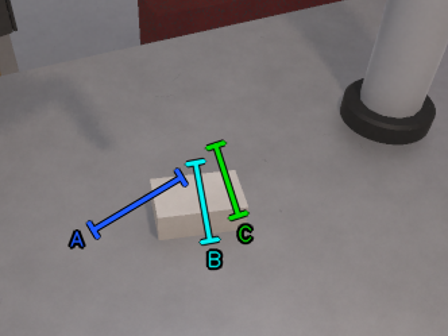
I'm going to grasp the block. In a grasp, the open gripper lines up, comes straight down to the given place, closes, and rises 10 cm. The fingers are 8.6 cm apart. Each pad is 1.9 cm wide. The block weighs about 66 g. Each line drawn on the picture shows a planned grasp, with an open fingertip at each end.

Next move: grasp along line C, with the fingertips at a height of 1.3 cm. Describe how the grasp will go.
A finger hits the block on the way in.
